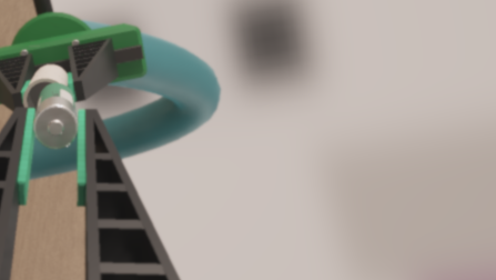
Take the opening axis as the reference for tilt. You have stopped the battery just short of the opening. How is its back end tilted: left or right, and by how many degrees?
Right, 2°
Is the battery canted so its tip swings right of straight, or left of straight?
Left
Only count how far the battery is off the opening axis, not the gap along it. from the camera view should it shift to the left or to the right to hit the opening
to the left
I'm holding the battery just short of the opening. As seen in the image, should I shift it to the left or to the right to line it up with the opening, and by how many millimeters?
To the left, 4.6 mm
